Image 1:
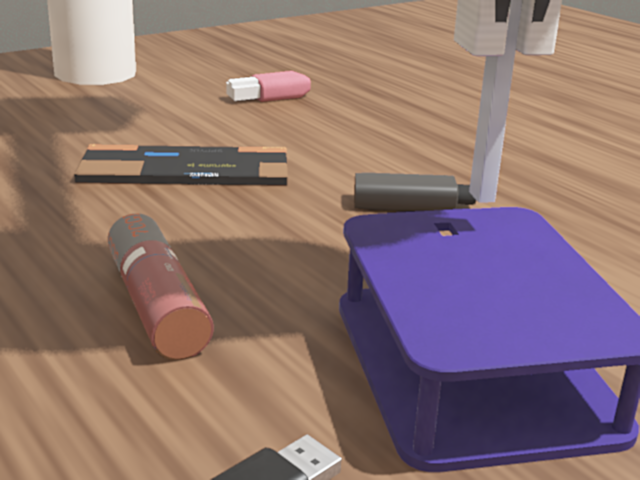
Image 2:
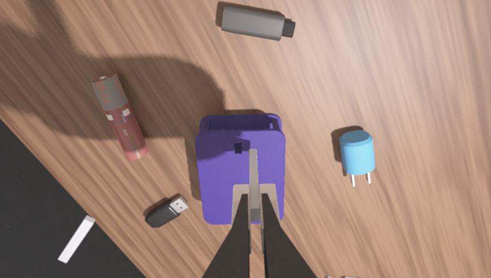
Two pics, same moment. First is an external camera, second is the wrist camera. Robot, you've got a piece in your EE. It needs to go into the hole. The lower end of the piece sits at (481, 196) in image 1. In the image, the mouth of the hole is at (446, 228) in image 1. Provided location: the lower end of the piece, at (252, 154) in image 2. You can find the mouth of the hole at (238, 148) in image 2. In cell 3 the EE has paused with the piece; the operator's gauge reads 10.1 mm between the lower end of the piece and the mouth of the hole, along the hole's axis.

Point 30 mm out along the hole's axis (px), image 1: (456, 136)
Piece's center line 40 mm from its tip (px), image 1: (498, 67)
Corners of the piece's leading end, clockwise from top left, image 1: (468, 191), (484, 190), (495, 201), (478, 202)
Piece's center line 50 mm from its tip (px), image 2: (254, 199)
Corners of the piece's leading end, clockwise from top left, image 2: (248, 149), (256, 148), (256, 159), (249, 159)
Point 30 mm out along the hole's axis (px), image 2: (237, 171)
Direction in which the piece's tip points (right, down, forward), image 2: [0.00, -0.46, 0.89]
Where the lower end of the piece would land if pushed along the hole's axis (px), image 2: (252, 147)
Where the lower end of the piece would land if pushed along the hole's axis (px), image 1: (477, 226)

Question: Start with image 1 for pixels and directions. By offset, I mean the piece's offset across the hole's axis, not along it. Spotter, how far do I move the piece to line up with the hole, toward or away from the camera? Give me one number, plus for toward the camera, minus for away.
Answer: +5 mm

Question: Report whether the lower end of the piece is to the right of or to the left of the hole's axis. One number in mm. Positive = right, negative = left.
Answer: 9

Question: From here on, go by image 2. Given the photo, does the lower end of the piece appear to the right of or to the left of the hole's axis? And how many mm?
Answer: Right, 10 mm

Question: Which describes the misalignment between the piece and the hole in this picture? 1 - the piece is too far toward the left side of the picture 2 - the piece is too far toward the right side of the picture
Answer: 2
